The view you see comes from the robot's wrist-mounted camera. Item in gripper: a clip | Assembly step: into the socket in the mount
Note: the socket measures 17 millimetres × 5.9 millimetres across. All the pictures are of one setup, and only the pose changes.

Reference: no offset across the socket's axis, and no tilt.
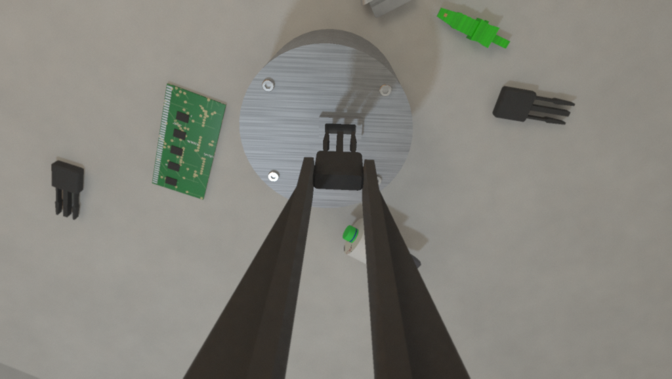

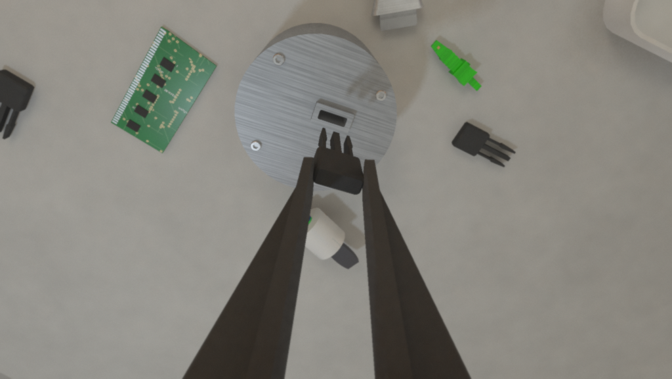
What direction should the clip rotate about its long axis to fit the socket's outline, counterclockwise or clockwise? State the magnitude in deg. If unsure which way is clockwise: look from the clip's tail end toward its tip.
0.0 degrees
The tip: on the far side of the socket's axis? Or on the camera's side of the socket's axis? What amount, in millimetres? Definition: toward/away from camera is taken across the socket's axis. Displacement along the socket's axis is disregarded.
0.0 mm
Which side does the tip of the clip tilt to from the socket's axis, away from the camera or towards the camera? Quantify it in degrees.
0.0 degrees
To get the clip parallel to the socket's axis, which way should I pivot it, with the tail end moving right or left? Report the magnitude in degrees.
0.0 degrees
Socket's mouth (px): (332, 118)

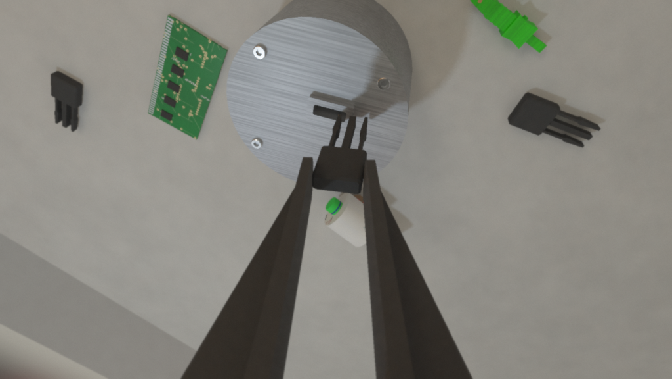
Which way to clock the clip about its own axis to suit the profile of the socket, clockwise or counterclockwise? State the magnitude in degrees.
Clockwise, 9.1 degrees
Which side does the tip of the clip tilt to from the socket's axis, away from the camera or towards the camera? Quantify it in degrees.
Towards, 2.4 degrees
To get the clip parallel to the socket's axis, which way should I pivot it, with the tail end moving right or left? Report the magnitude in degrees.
Left, 1.9 degrees
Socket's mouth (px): (329, 113)

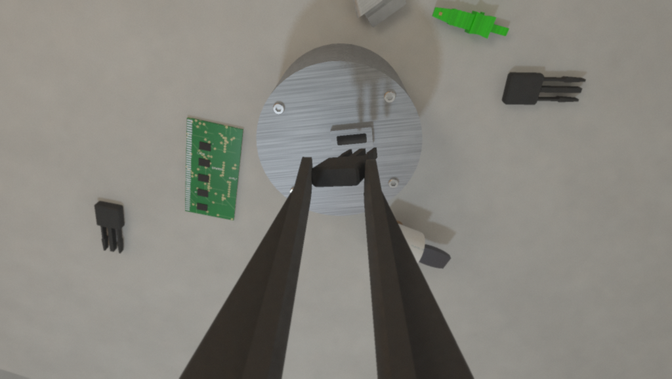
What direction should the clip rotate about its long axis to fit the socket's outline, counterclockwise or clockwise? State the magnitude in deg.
Clockwise, 2.8 degrees
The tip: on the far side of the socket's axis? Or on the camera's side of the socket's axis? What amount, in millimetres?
Far side, 0.9 mm
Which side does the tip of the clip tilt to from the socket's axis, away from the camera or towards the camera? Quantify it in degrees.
Away, 14.1 degrees
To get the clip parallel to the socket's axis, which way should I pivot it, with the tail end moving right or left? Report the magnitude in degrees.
Right, 15.2 degrees
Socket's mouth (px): (351, 139)

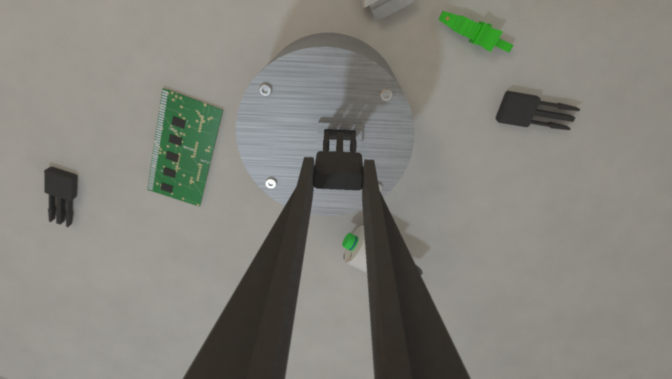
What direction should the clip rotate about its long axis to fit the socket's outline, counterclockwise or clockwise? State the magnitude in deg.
0.0 degrees
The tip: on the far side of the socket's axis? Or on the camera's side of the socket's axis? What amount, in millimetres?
Far side, 0.1 mm
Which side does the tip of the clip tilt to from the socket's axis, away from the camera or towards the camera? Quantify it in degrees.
0.0 degrees
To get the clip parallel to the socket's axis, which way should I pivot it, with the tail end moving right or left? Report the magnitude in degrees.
0.0 degrees
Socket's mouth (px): (339, 134)

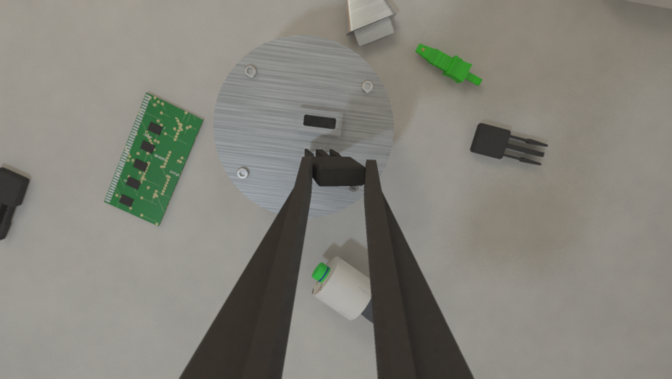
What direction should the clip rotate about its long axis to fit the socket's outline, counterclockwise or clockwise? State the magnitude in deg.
Clockwise, 5.0 degrees
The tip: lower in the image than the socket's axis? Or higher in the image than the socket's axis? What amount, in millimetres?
Lower, 16.6 mm
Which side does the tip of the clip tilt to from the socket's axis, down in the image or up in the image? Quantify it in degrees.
Up, 5.4 degrees
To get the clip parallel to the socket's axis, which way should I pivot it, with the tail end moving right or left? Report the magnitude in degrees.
Left, 12.9 degrees
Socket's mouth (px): (319, 121)
